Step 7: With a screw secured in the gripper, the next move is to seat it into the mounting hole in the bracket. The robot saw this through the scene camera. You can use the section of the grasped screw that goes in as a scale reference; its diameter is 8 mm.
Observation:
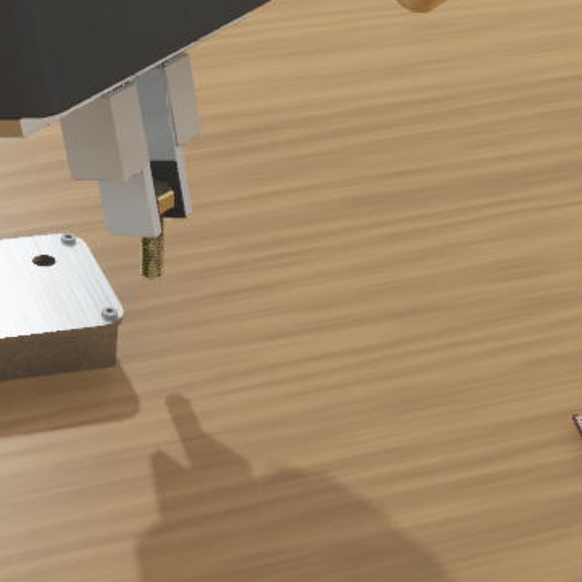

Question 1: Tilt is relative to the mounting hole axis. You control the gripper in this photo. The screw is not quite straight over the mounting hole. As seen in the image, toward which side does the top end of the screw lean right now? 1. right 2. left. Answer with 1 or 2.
2

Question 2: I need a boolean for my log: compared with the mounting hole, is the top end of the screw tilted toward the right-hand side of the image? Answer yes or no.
no

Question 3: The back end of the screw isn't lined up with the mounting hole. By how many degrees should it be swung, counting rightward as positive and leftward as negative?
+3.6°

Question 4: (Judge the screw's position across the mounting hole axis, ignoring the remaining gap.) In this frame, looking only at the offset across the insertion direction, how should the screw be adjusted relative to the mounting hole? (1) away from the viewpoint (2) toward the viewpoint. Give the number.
1

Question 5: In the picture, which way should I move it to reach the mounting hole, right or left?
left

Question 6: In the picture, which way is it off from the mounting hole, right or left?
right
